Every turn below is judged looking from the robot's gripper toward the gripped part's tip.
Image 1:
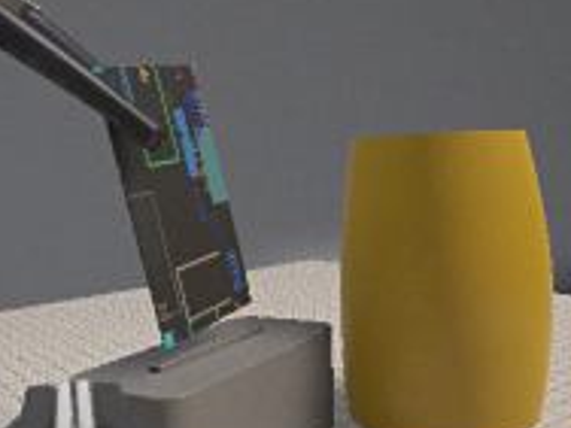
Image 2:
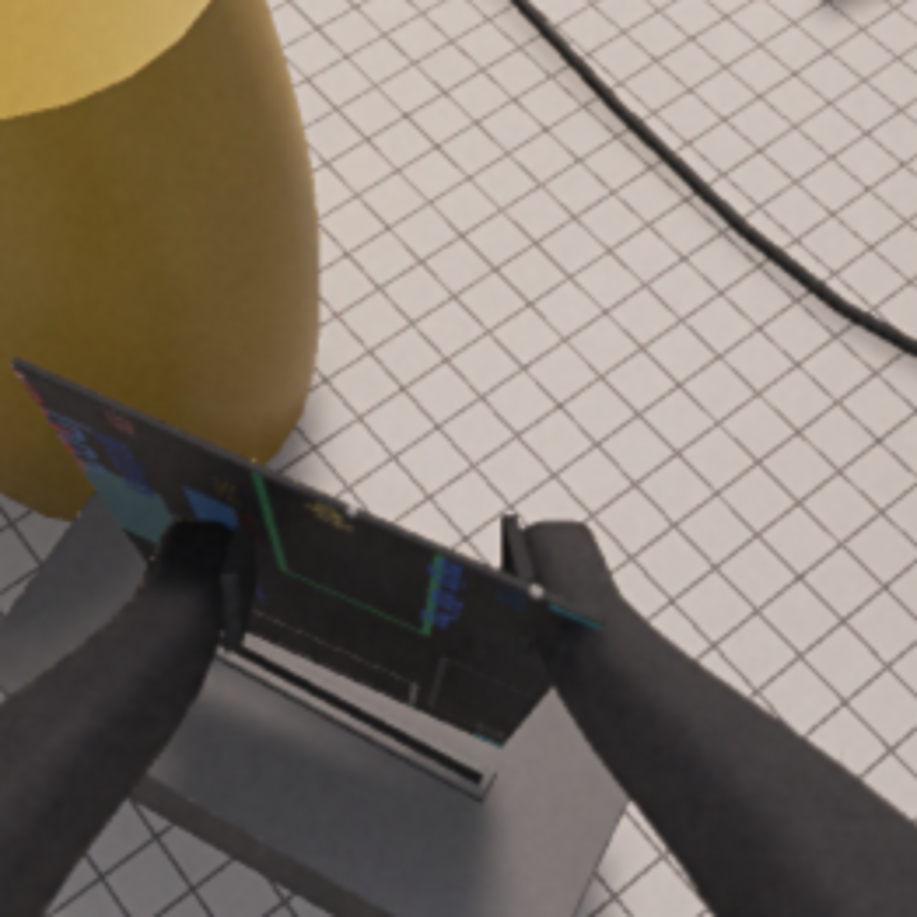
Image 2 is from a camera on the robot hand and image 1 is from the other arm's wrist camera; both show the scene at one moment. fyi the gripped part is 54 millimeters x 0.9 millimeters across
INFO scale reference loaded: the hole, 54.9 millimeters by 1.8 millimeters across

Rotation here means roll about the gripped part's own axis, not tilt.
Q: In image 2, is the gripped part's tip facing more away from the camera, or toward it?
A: away

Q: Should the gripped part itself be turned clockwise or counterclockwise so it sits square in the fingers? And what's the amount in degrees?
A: counterclockwise, 25°

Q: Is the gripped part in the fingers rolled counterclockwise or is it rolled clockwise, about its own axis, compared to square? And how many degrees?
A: clockwise, 25°
